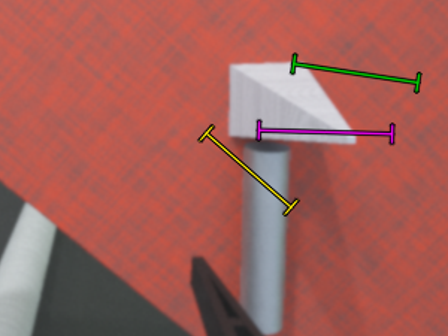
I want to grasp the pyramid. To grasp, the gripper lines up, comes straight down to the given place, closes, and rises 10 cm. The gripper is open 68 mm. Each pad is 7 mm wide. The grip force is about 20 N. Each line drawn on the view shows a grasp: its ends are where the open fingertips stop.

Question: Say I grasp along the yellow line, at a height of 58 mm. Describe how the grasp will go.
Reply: The fingers miss it, and close on air.
